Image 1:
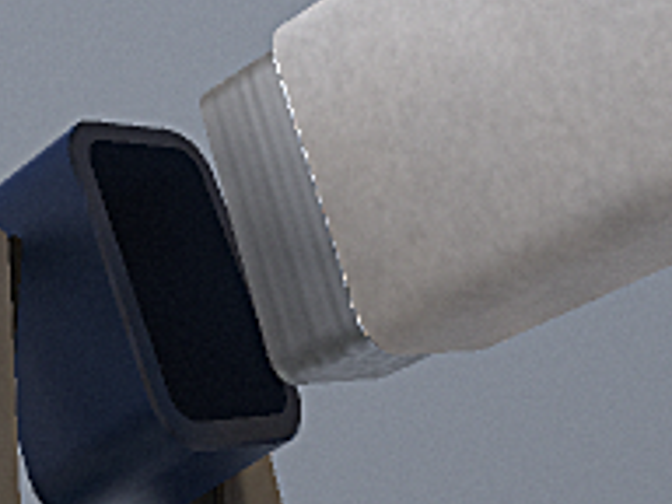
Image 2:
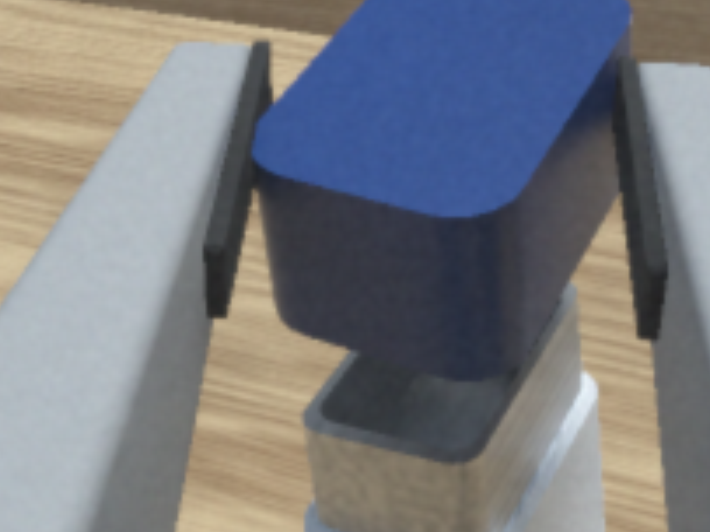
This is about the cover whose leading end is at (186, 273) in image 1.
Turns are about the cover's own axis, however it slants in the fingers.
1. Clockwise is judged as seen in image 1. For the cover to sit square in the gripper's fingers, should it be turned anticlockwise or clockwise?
Clockwise
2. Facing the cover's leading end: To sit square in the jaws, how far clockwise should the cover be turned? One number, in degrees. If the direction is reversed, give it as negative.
23.3
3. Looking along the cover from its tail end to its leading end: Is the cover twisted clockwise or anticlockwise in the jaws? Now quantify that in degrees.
Clockwise, 23.3°
